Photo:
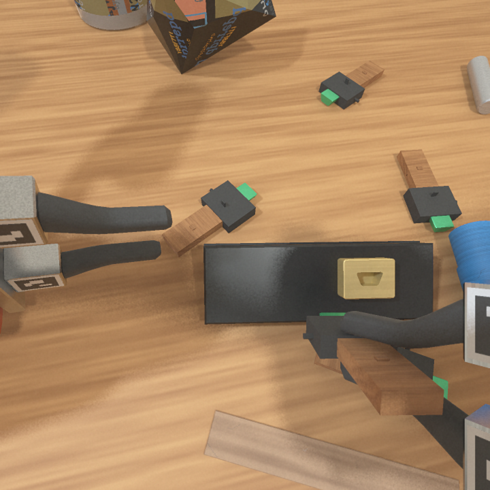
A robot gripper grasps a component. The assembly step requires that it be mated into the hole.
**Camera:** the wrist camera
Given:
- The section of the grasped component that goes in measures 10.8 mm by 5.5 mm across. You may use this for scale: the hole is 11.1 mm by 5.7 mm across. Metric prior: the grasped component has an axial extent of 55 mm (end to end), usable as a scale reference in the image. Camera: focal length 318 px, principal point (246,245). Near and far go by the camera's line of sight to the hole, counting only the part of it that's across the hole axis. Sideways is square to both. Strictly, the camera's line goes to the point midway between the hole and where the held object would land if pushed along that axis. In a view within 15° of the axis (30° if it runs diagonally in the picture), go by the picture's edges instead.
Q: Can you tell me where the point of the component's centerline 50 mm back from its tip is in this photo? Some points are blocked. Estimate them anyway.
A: (399,389)
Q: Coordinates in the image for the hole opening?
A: (369,279)
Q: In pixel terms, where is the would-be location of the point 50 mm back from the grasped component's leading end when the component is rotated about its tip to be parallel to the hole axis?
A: (401,375)
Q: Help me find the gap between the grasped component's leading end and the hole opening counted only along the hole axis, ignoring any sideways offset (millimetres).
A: 10 mm
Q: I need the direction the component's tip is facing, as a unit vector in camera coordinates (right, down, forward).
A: [-0.04, -0.09, 1.00]
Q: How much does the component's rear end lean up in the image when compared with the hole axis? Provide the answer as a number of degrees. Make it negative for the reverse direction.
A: -3.6
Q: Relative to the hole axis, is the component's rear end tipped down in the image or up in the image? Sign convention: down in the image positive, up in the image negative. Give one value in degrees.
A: 3.6
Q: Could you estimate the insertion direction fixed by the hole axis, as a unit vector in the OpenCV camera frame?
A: [-0.04, -0.02, 1.00]
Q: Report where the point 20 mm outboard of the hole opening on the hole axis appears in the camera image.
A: (394,286)
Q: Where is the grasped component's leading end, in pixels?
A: (332,319)
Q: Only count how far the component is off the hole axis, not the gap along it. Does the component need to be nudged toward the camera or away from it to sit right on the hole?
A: Away from it
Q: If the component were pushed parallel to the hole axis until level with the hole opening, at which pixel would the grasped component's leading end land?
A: (325,313)
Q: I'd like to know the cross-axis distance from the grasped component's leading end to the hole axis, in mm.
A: 24 mm
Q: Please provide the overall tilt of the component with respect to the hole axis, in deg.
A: 4.0°
